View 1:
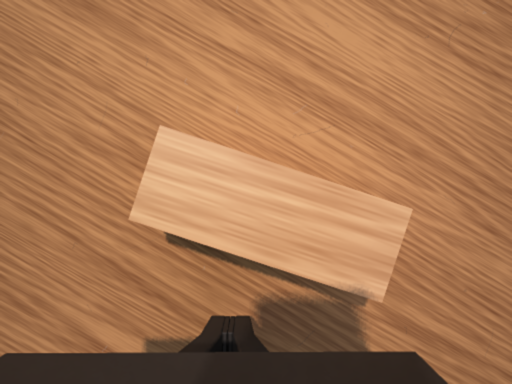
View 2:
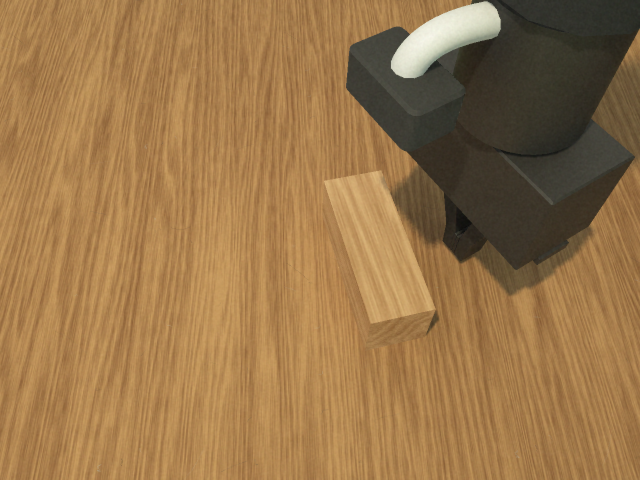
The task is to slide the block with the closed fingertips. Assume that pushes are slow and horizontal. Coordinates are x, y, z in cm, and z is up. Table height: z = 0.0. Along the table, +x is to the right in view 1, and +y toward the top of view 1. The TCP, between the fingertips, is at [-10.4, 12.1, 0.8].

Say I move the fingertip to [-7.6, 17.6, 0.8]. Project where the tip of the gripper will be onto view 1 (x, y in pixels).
[291, 216]

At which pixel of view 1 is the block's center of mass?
[268, 211]

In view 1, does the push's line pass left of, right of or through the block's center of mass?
Right of it

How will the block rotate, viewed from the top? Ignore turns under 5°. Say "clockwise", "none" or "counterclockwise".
counterclockwise

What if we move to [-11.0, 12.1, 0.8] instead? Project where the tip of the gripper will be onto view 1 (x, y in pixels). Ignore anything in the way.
[217, 334]

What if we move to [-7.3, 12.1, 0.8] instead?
[296, 333]
